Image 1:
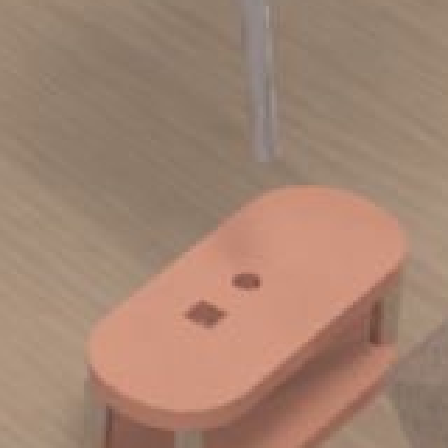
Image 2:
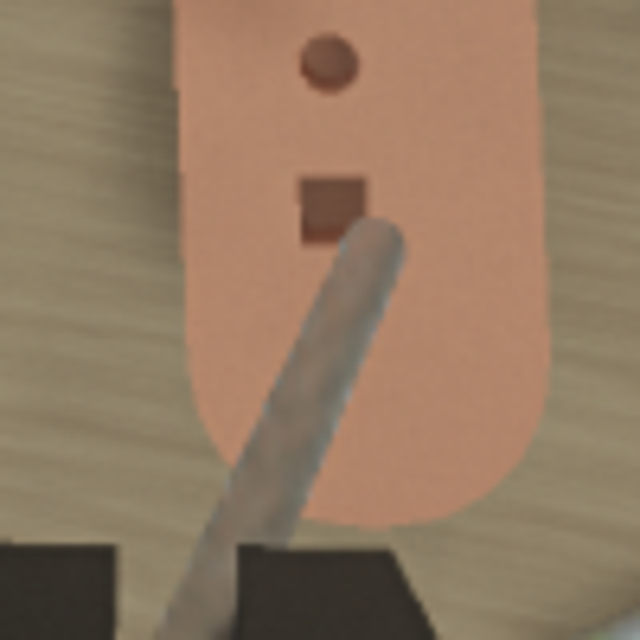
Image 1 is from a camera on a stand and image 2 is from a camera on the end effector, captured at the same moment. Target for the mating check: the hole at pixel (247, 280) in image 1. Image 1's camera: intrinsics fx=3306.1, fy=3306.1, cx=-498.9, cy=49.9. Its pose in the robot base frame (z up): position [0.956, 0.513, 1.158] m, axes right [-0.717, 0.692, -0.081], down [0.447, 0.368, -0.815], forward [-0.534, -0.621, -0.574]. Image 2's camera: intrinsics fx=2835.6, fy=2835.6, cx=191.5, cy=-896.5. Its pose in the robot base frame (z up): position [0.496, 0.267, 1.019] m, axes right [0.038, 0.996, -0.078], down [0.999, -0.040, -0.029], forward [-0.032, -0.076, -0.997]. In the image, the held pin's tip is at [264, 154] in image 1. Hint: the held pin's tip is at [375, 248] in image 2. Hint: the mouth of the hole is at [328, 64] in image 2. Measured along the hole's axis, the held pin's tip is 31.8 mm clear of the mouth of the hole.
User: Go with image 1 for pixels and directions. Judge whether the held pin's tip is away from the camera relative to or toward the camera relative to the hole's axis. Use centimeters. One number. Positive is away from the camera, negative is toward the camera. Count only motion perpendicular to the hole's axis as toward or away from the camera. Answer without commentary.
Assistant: -0.5

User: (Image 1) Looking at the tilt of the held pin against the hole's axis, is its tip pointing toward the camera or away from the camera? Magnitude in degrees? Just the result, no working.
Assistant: 5.2° toward

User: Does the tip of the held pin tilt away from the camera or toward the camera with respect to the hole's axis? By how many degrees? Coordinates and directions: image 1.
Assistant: 5.2° toward

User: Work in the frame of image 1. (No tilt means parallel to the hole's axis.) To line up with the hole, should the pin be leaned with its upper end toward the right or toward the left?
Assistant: Its upper end should be leaned toward the right.

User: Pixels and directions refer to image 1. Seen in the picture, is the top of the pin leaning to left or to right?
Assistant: left

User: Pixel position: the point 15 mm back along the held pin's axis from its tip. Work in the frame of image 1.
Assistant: [259, 78]

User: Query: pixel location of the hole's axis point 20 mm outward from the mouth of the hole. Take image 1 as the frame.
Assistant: [252, 190]

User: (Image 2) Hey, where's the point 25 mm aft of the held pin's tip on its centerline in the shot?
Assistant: [312, 390]

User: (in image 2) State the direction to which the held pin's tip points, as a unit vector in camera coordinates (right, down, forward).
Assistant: [0.22, 0.04, 0.97]

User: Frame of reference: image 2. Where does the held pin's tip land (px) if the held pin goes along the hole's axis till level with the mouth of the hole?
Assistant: [380, 105]

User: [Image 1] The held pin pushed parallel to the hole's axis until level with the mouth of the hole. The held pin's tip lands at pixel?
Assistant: [255, 300]

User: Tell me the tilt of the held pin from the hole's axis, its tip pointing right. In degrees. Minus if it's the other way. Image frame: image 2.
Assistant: 8.4

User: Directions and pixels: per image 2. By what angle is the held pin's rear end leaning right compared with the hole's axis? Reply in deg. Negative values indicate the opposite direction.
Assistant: -8.4
